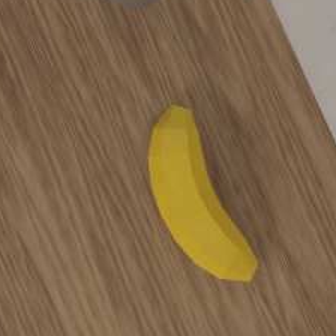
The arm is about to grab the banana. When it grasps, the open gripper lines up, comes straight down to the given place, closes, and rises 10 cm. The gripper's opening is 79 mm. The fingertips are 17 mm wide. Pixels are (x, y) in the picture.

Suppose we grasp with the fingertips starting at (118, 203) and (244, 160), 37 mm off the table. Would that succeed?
No.
